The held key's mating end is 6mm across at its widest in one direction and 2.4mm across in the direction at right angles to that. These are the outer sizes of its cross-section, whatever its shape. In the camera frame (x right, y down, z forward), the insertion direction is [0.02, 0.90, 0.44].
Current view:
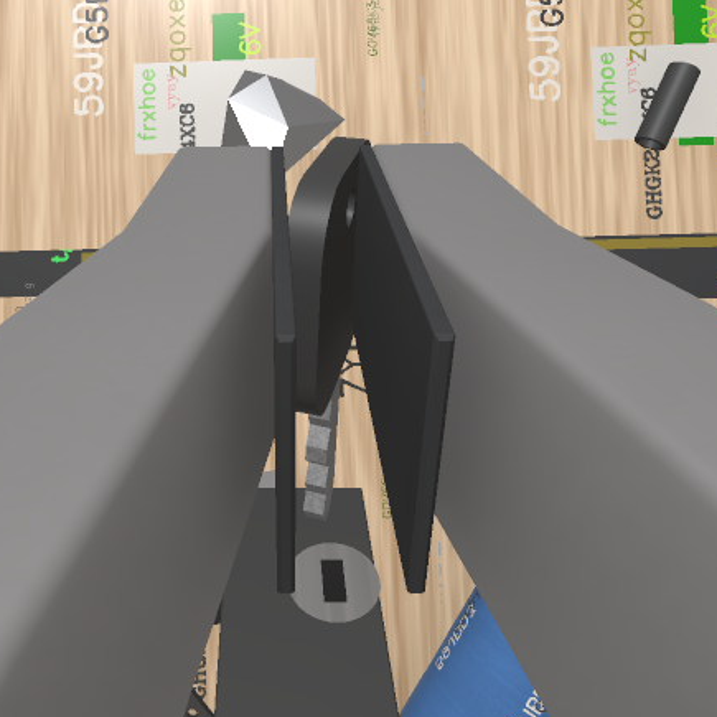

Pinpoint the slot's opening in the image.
(333, 580)
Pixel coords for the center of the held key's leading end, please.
(317, 513)
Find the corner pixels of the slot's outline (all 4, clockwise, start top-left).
(320, 559), (342, 559), (347, 602), (324, 602)
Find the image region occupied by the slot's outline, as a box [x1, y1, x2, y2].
[320, 559, 347, 602]
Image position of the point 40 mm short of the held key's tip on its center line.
(333, 216)
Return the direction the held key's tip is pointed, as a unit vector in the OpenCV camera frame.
[0.00, 0.90, 0.43]
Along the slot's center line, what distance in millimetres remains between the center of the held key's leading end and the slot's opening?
11 mm
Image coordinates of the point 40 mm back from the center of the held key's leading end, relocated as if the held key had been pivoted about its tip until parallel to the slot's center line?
(325, 217)
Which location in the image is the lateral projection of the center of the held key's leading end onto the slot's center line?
(336, 518)
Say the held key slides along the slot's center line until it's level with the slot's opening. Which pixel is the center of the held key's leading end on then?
(316, 574)
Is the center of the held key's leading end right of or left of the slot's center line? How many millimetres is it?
Left, 2 mm
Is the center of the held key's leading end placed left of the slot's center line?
Yes
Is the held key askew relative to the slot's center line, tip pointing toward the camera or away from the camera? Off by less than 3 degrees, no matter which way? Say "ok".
ok
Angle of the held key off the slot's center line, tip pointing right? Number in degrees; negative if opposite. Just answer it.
-1.1
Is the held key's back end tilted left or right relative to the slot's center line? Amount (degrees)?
Right, 1.1 degrees
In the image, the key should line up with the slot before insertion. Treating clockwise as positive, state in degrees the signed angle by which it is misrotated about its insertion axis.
+17.4°
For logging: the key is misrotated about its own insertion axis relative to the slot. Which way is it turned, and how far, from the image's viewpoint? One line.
clockwise 17.4 degrees
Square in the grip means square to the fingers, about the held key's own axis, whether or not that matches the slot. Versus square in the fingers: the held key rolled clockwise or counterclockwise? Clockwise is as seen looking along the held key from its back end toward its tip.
Clockwise
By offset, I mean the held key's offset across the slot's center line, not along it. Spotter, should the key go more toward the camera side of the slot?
Yes
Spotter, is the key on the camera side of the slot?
No
